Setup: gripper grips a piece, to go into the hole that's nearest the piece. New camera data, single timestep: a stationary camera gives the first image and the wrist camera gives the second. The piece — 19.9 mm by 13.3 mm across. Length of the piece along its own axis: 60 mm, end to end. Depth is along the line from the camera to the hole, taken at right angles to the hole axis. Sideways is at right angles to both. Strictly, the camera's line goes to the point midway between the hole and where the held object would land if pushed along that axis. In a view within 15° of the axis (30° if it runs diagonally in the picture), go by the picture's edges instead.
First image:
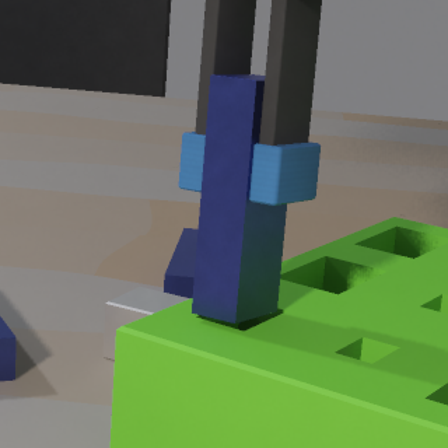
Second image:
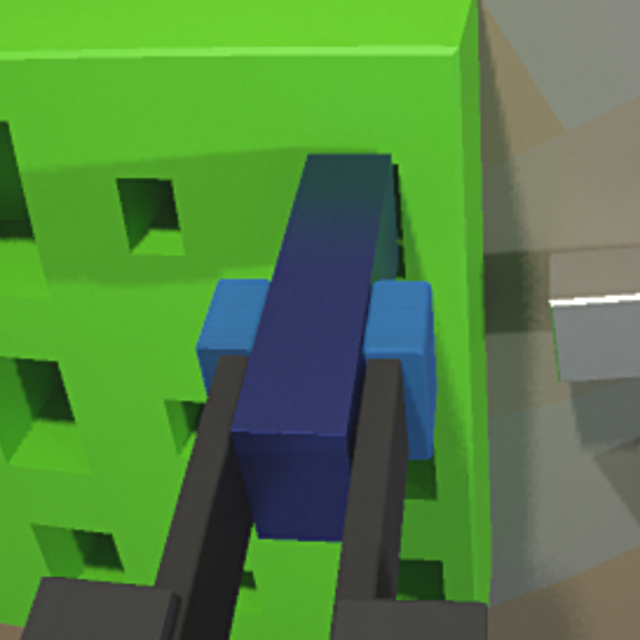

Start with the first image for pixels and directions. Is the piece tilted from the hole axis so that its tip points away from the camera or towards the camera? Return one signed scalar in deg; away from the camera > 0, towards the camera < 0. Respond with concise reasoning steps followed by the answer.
If it were straight, the piece would be seen about 71° from end-on
It's seen about 77° from end-on
Its rear end leans 77 - 71 = 6° away from the camera, so its tip points towards the camera
Final answer: -6
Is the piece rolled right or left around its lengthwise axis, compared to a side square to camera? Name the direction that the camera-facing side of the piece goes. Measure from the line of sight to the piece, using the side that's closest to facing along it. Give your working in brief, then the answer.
Across its tip, its midline runs from [213, 307] to [256, 317]
Square to the camera, that would run from [208, 310] to [260, 314]
So it's rolled about 32° left
Final answer: left
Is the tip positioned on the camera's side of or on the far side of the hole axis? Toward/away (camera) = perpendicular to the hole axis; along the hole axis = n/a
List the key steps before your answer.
The first image: tip at [234, 312], hole at [242, 313]
The second image: tip at [354, 206], hole at [357, 222]
Let g be the gap along the axis, d the offset away from the first image's camera, and s the offset to the right in the first image
s ≈ -1.9 mm
In the first image it looks 0.2 mm out along the axis: 0.94 g + 0.33 d = 0.2
In the second image it looks -1.4 mm across the axis (right is positive): 0.79 d - 0.62 s = -1.4
Solving: g = 1.4 mm, d = -3.3 mm
Final answer: camera's side
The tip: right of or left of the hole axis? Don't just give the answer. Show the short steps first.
Tip at [234, 312], hole at [242, 313]
Gap along the axis ≈ 1.4 mm
Pushed straight in, it lands at [234, 317]
Its miss has a component of 7.5 px left
Scale that way ≈ 3.89 px/mm
Offset = 7.5 / 3.89 = 1.9 mm
Final answer: left
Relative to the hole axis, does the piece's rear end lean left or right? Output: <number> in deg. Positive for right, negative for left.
0
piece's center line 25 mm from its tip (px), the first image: [243, 216]
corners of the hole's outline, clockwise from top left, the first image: [195, 316], [240, 297], [287, 311], [244, 331]
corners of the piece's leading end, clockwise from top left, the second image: [307, 153], [391, 153], [398, 256], [319, 255]
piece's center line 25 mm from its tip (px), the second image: [334, 305]
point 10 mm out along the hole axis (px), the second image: [346, 254]
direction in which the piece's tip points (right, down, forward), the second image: [0.00, -0.53, 0.85]
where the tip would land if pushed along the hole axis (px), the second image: [355, 202]
